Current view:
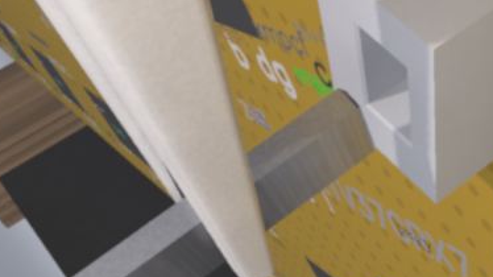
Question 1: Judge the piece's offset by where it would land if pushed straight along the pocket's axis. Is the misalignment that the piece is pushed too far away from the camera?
No
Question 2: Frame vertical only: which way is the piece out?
Toward the bottom
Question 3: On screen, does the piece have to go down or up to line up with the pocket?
Up
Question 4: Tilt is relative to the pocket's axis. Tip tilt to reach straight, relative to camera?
10° away from the camera.
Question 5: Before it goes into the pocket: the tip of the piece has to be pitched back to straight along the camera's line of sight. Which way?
Away from the lens
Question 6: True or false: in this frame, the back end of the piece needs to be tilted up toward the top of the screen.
True
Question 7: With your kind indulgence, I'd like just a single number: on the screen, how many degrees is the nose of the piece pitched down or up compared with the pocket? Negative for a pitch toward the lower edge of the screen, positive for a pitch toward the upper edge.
+2°
